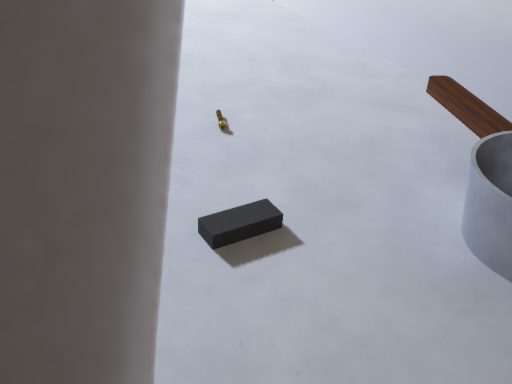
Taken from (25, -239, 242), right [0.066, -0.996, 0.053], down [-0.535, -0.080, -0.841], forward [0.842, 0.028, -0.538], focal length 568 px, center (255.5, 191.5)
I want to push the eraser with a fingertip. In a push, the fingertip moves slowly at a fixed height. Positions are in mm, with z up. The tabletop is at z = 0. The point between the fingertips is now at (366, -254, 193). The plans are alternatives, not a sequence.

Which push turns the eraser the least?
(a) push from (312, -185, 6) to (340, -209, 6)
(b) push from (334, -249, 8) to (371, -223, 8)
(a)

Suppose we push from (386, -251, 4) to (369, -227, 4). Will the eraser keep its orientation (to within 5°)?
No.

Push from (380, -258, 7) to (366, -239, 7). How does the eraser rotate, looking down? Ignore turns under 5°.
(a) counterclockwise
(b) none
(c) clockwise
b

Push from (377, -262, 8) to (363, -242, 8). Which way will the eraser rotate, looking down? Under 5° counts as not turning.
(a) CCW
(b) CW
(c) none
c

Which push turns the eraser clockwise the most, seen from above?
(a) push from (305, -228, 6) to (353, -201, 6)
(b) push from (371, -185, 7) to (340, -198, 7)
(a)
